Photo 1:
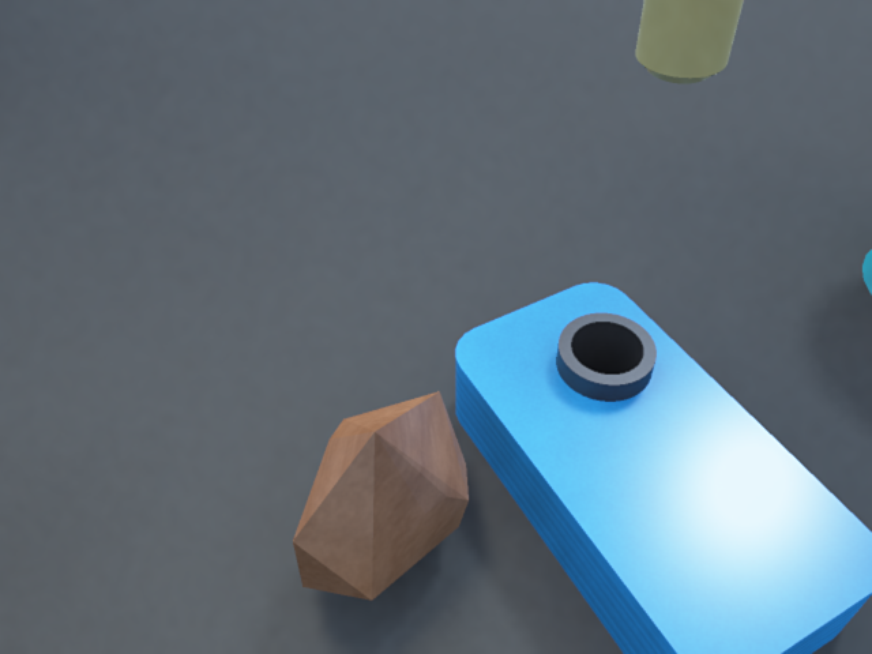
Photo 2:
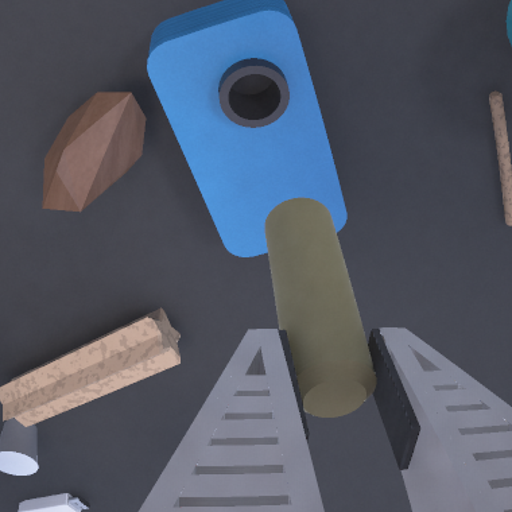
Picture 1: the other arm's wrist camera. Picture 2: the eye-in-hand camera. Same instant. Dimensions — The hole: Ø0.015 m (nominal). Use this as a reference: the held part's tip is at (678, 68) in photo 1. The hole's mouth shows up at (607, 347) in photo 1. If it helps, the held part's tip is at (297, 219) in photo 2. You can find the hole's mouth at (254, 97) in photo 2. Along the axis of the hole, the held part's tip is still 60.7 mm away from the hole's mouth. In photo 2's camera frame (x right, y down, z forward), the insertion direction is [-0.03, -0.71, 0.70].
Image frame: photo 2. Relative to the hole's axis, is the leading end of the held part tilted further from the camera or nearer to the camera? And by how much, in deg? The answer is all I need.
Further, 1°

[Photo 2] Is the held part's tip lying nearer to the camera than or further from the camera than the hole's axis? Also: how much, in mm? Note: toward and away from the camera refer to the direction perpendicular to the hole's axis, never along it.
Nearer, 2.0 mm

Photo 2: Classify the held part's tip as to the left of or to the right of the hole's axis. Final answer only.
Right

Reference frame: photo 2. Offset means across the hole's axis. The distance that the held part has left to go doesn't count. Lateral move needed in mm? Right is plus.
-4.2 mm
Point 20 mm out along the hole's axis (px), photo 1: (621, 276)
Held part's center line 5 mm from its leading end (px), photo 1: (685, 37)
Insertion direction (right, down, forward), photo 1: [0.02, 0.69, 0.72]
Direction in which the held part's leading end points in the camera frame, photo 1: [0.02, 0.71, 0.71]
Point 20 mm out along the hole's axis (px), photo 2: (260, 132)
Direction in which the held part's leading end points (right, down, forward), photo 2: [-0.03, -0.70, 0.72]
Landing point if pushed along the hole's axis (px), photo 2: (268, 88)
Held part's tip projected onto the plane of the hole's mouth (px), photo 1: (619, 334)

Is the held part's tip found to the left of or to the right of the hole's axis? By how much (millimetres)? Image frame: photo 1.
Right, 2.0 mm

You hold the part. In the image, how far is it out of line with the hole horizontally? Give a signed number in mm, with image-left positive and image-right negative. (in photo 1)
-2.0 mm
